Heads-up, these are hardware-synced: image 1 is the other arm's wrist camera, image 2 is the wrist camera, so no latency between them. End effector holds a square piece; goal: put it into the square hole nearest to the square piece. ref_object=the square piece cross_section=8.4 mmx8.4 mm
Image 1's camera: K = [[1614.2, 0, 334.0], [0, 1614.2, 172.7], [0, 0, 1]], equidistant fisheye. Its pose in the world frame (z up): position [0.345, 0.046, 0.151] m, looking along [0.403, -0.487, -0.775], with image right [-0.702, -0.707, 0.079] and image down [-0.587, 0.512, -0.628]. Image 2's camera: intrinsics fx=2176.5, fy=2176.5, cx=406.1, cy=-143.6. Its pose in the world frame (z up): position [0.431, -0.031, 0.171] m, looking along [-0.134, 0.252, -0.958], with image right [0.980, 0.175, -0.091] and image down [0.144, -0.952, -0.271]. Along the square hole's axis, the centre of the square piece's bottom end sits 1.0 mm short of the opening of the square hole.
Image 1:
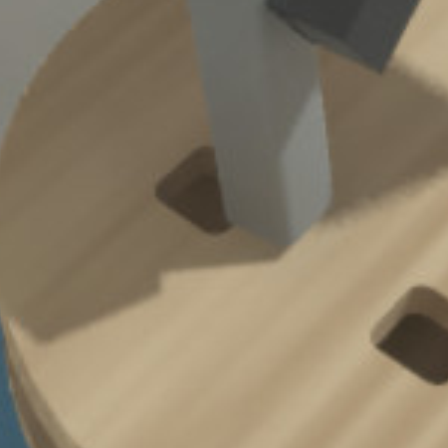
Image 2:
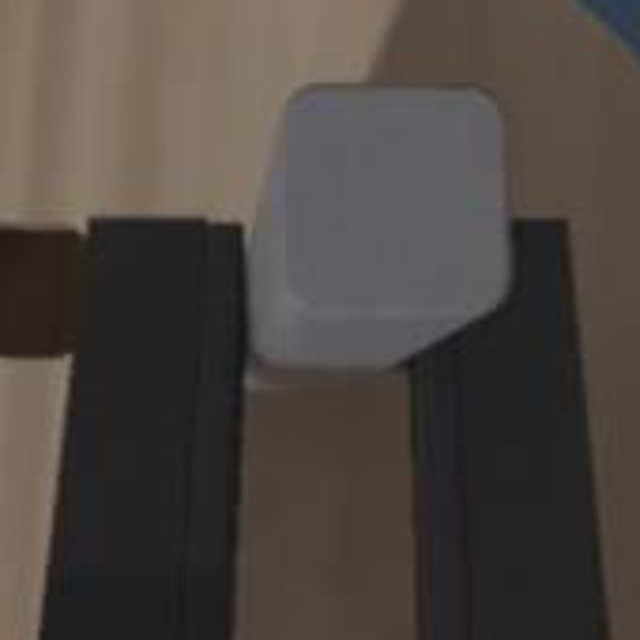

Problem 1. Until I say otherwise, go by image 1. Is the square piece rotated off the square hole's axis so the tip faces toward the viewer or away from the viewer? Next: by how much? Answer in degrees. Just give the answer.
6° toward
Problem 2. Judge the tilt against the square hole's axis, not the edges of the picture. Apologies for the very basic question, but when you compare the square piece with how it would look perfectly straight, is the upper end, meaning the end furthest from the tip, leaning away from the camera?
Yes
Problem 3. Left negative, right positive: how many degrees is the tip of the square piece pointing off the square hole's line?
9°
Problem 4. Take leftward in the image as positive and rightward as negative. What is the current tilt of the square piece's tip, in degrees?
-9°
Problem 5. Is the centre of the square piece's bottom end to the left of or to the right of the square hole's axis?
Right
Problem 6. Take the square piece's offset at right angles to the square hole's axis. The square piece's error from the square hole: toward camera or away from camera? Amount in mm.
Toward camera, 2.8 mm.
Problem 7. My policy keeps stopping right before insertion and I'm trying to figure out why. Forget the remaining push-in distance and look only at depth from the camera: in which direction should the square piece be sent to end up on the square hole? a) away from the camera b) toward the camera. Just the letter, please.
a
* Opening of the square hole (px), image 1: [211, 189]
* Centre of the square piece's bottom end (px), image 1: [279, 209]
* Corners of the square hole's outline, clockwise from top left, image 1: [146, 192], [205, 139], [275, 185], [217, 241]
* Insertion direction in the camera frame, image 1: [-0.08, 0.63, 0.77]
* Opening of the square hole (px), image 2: [411, 301]
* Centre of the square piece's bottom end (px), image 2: [301, 325]
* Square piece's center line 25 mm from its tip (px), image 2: [324, 293]
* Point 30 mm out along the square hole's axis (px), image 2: [361, 258]
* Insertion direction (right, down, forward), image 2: [0.09, 0.27, 0.96]
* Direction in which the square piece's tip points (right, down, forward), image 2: [-0.10, 0.27, 0.96]
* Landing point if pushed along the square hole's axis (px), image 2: [303, 326]
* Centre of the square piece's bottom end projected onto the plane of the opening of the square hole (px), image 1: [279, 215]
